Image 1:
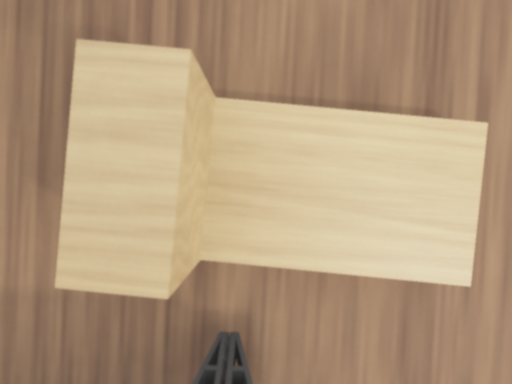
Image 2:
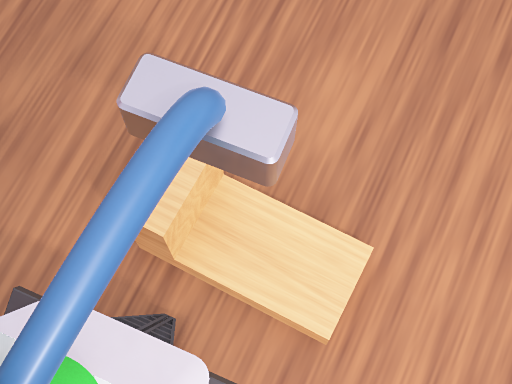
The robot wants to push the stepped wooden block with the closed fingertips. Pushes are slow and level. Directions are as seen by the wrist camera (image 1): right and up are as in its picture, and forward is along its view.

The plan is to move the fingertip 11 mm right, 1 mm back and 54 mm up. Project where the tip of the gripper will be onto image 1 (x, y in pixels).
(261, 188)

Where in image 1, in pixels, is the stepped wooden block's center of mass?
(260, 184)

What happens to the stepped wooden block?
It slides along with almost no turn.

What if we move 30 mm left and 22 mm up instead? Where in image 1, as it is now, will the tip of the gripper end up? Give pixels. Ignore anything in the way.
(143, 278)
